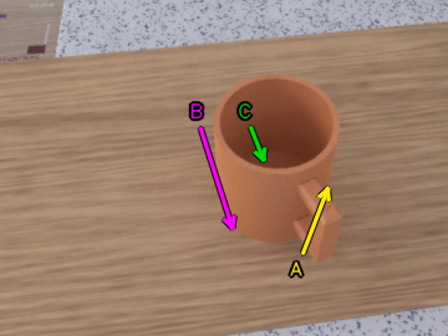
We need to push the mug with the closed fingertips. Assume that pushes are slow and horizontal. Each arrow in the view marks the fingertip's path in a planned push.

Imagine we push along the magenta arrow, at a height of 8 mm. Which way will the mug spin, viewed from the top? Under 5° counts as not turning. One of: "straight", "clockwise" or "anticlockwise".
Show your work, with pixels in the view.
The push goes from (200, 128) to (232, 227).
In the view, it goes mostly down.
The center of mass is at (278, 172). Projected to the push's height, it's at (277, 194).
The push's line passes left of the center of mass.
Pushing down, left of the center of mass, turns it counterclockwise.
Answer: anticlockwise
